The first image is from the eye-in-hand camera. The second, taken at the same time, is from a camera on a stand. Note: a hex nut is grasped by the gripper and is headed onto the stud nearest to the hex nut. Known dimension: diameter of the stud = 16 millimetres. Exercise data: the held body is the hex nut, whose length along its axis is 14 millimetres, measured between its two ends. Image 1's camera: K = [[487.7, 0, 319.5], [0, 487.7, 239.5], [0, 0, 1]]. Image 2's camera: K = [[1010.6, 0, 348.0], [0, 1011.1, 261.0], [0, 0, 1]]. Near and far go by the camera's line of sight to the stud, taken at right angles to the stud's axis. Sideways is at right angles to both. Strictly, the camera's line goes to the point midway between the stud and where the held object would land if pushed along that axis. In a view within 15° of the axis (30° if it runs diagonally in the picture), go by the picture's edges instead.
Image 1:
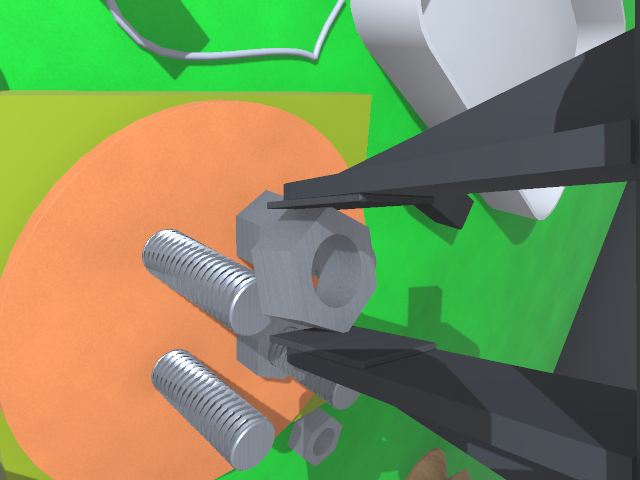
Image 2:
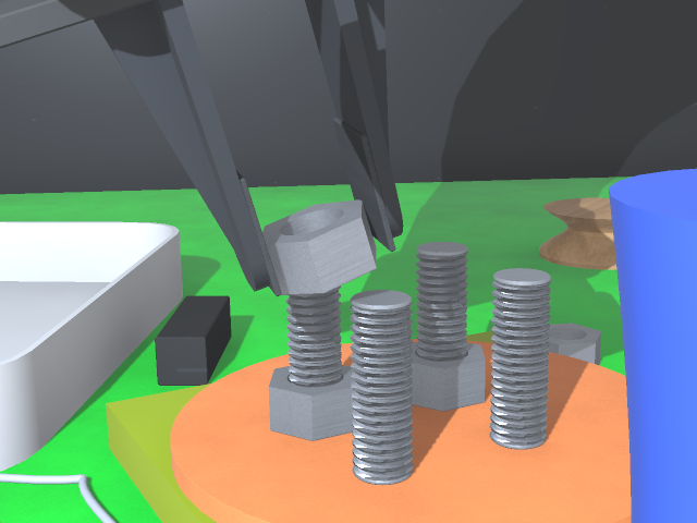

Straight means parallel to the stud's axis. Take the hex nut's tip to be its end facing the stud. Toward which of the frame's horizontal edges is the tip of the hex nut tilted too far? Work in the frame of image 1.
Toward the bottom edge
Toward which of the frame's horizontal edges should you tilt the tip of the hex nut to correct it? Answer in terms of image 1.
Toward the top edge
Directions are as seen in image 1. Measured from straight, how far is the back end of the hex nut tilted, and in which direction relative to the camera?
8.2°, toward the camera
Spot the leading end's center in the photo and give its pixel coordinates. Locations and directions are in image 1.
(296, 268)
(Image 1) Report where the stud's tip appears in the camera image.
(256, 308)
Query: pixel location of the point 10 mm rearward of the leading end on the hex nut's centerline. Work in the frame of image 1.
(326, 270)
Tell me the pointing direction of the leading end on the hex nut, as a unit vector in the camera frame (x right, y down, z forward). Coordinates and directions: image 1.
[-0.71, 0.00, 0.71]
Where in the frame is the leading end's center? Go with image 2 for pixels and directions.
(327, 271)
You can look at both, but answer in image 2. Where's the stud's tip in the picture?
(381, 297)
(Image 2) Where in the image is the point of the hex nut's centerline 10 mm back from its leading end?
(315, 235)
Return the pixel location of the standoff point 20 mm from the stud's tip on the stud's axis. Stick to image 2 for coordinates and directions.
(380, 218)
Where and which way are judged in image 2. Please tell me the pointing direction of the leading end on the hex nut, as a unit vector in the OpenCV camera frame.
[0.28, 0.91, 0.32]
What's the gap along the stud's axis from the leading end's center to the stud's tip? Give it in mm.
6.5 mm
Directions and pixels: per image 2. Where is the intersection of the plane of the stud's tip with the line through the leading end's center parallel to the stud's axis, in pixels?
(327, 297)
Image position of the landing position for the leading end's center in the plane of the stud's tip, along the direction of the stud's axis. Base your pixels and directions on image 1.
(279, 260)
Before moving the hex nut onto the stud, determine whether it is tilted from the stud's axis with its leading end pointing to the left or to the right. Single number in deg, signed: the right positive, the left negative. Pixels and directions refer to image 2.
15.2
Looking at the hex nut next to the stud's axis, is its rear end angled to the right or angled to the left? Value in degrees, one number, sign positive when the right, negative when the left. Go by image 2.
-15.2
